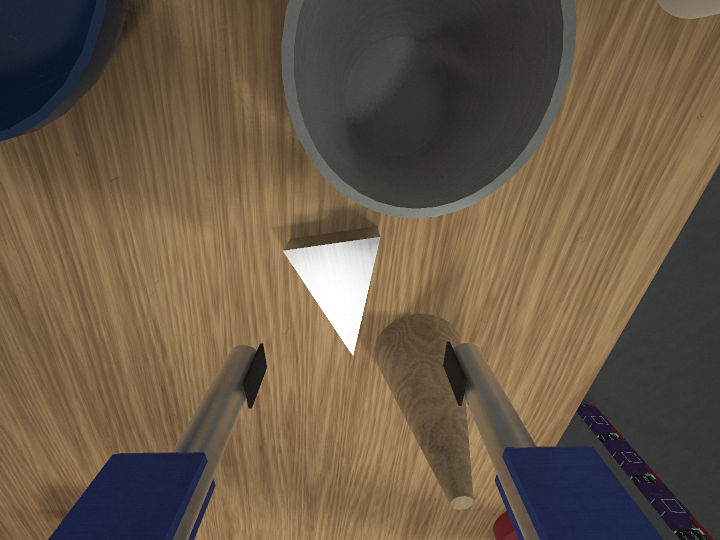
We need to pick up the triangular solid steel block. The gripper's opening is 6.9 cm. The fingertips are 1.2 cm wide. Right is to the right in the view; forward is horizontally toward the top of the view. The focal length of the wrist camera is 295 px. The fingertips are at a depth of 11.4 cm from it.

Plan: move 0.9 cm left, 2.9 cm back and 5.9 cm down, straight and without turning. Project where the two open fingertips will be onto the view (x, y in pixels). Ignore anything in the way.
(283, 327) and (397, 326)

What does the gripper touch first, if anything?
Nothing

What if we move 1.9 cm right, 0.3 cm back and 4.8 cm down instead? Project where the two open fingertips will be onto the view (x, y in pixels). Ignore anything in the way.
(327, 298) and (455, 297)

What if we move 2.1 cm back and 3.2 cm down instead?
(288, 344) and (422, 342)
